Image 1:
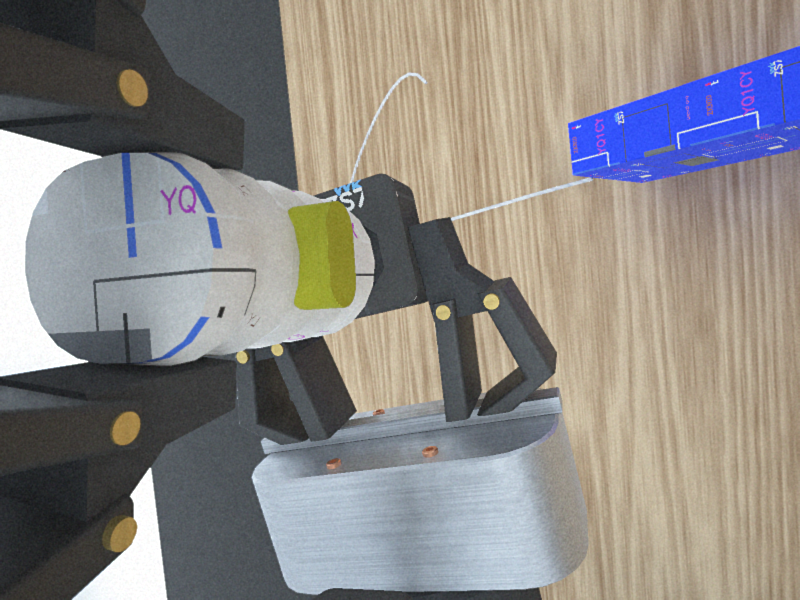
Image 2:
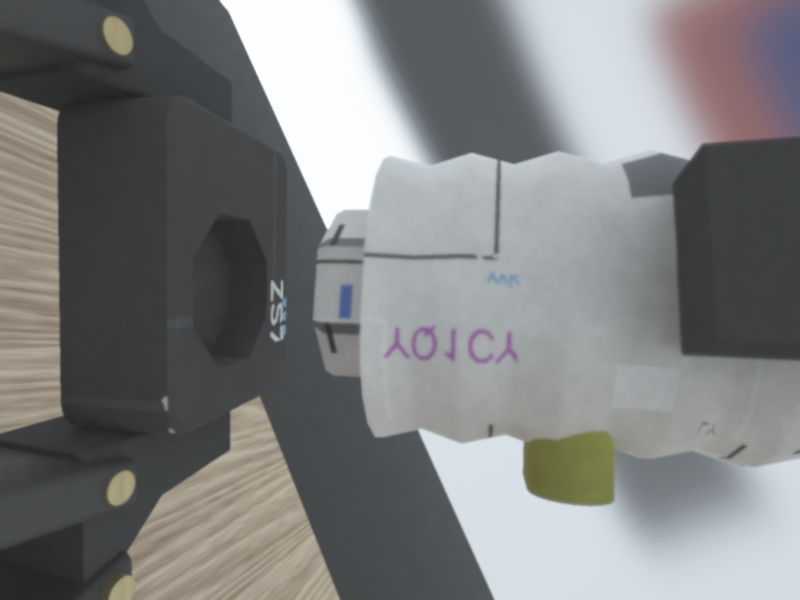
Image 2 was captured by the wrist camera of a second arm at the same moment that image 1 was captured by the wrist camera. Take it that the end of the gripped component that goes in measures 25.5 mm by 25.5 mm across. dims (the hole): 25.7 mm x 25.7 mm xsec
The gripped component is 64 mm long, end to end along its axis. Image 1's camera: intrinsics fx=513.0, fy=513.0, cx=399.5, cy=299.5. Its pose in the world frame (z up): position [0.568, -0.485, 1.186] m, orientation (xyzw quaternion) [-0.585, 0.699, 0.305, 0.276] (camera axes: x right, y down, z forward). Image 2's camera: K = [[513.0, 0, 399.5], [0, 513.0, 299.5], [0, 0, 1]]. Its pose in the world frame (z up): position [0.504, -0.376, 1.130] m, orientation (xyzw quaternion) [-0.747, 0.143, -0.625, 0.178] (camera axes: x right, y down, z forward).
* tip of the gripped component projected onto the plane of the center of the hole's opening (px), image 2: [225, 291]
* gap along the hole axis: 20 mm
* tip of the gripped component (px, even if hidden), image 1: [313, 269]
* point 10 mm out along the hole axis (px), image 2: [288, 292]
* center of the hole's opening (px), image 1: [343, 261]
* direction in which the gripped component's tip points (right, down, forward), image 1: [0.35, -0.03, 0.94]
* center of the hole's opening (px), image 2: [235, 290]
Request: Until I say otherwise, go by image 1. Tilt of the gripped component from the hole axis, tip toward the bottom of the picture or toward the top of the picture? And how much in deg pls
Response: 0°
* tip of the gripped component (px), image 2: [340, 294]
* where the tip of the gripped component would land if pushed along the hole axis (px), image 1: [346, 271]
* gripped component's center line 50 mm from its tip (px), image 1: [177, 263]
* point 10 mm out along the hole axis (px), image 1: [328, 260]
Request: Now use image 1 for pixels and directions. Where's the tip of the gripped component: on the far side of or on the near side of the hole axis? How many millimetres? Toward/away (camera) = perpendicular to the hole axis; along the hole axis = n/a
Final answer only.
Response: near side, 1 mm
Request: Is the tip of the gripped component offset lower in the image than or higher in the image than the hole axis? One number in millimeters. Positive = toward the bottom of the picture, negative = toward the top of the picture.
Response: 3
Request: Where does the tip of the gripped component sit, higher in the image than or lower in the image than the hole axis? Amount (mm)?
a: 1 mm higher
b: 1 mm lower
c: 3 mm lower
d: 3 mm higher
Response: c
